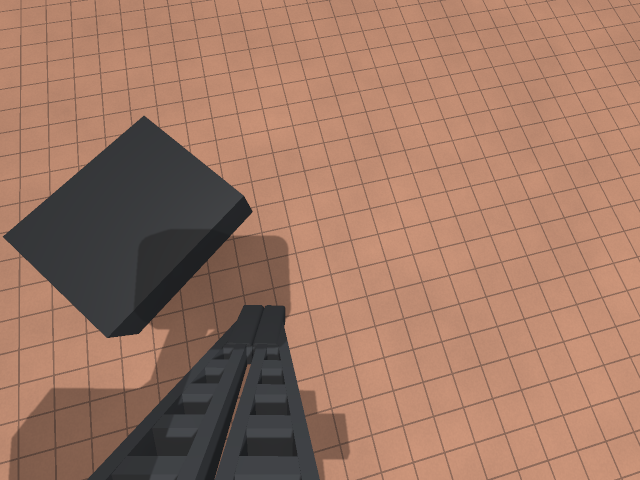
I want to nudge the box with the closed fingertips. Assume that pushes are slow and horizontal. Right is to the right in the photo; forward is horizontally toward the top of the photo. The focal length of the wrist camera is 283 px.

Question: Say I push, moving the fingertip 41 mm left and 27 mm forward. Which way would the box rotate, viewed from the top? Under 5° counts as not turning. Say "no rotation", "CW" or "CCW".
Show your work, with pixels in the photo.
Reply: The push goes from (264, 313) to (172, 248).
In the photo, it goes mostly left.
The center of mass is at (141, 222).
The push's line passes through the center of mass.
Pushing left, through the center of mass, slides it with almost no turn.
Answer: no rotation

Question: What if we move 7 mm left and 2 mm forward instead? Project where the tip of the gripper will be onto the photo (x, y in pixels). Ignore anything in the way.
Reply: (246, 308)

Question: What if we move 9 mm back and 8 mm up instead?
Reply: (260, 337)
